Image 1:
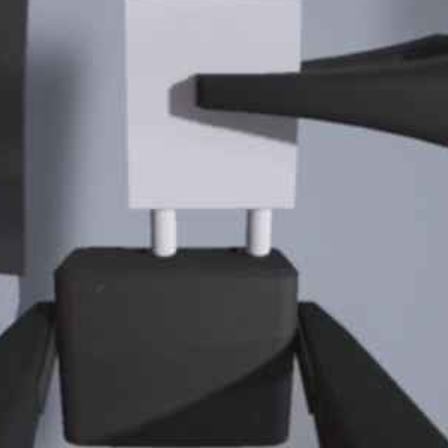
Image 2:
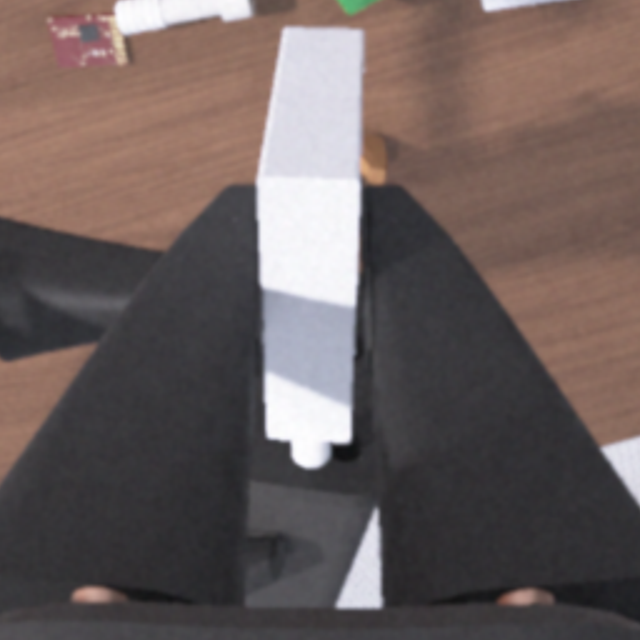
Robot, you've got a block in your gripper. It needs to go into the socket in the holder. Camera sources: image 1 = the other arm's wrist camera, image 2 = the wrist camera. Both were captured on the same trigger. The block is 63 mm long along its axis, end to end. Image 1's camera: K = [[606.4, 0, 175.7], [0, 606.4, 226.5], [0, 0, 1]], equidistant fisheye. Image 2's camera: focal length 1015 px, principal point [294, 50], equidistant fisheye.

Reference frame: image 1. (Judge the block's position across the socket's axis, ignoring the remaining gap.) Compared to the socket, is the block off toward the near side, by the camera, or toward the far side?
Toward the near side, 5.2 mm.

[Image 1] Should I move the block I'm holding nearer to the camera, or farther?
I should move it farther.

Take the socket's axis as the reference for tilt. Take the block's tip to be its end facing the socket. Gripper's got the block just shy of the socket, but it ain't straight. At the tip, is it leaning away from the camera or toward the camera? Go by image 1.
Away

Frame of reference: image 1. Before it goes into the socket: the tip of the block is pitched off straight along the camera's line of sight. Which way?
Away from the lens

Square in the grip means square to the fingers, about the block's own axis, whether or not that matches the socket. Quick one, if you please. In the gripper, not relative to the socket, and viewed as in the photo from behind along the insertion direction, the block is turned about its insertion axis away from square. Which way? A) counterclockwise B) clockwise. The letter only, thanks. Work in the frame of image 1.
B

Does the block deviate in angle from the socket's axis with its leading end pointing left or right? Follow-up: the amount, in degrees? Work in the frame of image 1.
0°

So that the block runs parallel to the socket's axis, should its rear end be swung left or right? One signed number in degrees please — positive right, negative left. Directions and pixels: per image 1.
0

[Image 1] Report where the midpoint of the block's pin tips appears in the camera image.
[210, 252]

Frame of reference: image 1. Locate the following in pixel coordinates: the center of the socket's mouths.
[196, 251]

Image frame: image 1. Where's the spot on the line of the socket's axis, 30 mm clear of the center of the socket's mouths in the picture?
[197, 136]

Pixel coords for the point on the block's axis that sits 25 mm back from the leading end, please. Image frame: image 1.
[211, 156]

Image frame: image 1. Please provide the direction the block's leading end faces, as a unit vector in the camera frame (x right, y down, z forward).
[0.00, 0.95, 0.32]

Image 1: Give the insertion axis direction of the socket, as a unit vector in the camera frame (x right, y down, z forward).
[0.00, 0.99, 0.16]

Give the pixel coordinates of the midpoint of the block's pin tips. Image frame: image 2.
[315, 401]

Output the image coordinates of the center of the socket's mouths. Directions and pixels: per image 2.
[345, 394]

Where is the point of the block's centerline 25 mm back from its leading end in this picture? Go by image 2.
[316, 299]

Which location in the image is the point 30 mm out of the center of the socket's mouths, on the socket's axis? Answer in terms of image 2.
[381, 274]

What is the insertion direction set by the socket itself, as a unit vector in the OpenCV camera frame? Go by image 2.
[-0.16, 0.85, 0.50]

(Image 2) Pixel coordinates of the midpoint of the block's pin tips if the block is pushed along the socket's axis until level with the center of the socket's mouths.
[315, 403]

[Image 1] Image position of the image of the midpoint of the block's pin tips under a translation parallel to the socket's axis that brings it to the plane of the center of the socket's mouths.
[210, 255]

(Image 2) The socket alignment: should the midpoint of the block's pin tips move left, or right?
right

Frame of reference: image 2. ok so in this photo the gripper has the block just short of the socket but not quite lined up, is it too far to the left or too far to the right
too far to the left

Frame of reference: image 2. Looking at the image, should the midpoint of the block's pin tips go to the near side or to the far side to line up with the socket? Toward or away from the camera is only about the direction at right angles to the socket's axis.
far side

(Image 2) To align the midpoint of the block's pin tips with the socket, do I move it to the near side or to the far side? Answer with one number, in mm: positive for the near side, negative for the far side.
-4.1
